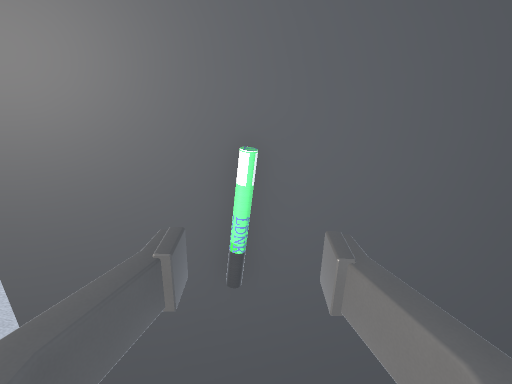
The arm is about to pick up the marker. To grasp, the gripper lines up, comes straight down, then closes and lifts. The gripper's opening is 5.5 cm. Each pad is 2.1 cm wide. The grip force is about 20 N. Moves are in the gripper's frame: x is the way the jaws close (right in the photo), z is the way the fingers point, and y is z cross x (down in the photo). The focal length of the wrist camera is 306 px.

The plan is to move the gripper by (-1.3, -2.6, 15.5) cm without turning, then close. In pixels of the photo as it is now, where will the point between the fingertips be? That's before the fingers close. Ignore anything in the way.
(242, 130)

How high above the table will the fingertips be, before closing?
0.6 cm

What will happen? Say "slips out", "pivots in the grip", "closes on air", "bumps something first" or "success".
closes on air
